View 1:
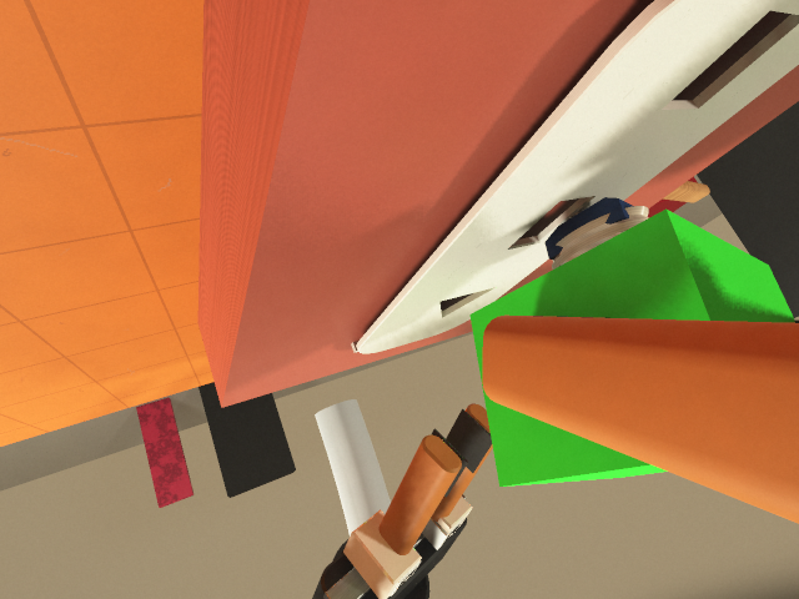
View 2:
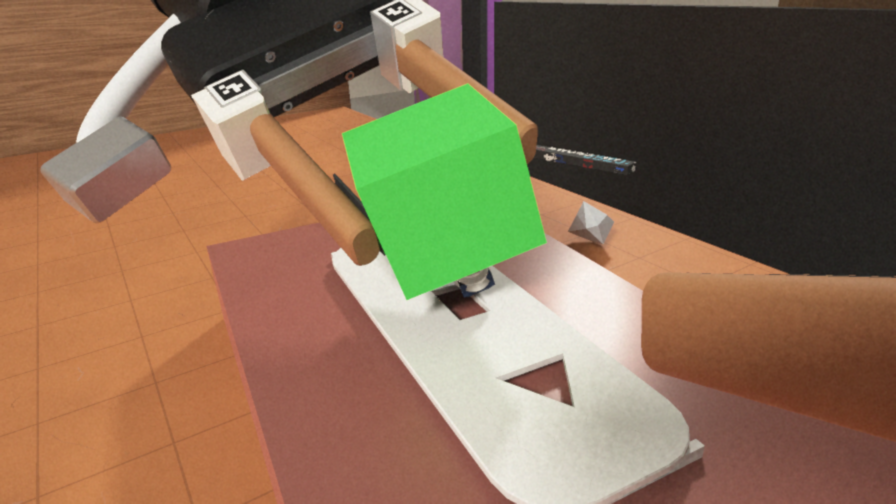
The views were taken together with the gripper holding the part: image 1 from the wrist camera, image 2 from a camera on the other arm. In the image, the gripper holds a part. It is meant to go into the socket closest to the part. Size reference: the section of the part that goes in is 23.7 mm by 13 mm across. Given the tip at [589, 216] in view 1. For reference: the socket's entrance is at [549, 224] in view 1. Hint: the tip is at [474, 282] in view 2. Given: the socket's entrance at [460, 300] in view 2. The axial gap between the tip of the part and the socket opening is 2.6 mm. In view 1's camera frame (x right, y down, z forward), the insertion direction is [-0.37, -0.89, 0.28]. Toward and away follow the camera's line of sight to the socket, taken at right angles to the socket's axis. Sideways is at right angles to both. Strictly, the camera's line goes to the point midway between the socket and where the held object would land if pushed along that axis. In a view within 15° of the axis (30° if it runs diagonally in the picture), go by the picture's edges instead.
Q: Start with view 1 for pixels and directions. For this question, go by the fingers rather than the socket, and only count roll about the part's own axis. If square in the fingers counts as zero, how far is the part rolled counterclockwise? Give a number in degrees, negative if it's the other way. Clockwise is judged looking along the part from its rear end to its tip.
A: -20
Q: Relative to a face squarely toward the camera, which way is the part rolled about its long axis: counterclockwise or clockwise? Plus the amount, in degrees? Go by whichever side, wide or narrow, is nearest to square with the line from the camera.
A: counterclockwise, 26 deg
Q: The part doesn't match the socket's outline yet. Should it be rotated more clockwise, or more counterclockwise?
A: It should be rotated more counterclockwise.
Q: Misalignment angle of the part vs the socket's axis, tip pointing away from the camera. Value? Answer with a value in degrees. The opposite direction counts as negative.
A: 14
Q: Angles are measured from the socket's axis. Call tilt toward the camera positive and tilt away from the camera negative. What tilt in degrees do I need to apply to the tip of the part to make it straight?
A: +14°
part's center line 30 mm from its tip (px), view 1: [619, 313]
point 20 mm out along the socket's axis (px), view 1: [582, 285]
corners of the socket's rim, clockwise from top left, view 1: [508, 248], [559, 202], [593, 197], [540, 242]
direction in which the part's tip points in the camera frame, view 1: [-0.10, -0.91, 0.41]
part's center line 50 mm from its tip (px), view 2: [435, 175]
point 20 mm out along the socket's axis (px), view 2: [459, 254]
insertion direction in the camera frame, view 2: [0.03, 0.90, 0.44]
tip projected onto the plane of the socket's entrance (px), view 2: [474, 288]
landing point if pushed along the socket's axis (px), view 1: [585, 208]
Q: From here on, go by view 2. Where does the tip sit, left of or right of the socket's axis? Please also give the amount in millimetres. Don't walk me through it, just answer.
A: right, 5 mm
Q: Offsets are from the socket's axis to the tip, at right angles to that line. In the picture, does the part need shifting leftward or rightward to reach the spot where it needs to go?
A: It needs shifting leftward.
